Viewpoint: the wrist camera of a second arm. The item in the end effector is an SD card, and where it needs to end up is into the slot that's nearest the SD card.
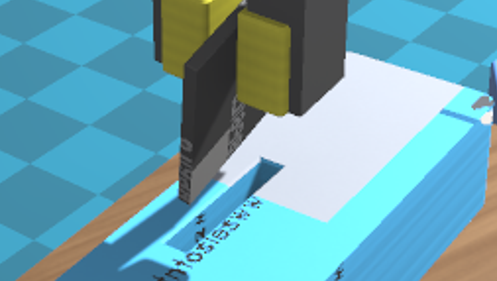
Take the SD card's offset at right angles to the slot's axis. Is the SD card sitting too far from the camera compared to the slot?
Yes
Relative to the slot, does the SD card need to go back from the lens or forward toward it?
Forward toward the lens, 5.1 mm.
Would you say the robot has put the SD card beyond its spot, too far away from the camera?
Yes
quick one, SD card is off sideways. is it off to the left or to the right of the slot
to the right
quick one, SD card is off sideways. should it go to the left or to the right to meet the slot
to the left
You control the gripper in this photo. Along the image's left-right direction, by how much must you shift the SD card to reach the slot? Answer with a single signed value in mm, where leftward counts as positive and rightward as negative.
+0.7 mm
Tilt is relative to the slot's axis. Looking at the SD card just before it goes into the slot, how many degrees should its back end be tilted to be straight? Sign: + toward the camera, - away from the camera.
-22.4°
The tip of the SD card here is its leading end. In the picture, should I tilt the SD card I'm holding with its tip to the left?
No
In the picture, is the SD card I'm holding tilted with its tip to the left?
Yes
